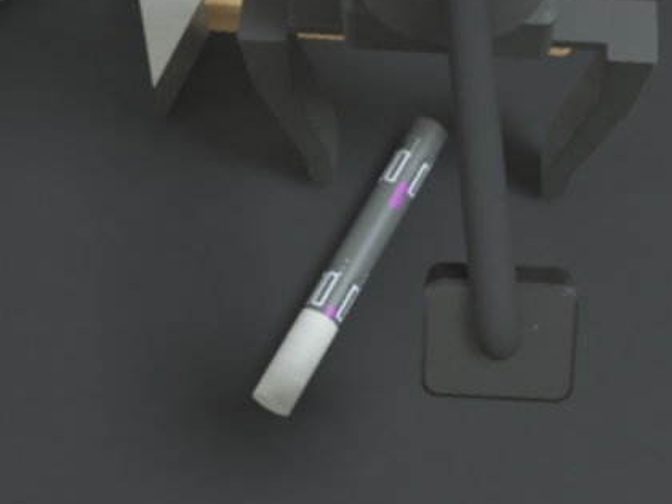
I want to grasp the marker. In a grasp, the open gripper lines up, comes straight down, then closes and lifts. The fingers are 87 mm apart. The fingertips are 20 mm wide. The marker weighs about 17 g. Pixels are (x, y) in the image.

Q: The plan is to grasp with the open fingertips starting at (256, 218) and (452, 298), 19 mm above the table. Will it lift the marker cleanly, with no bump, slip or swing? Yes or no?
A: No
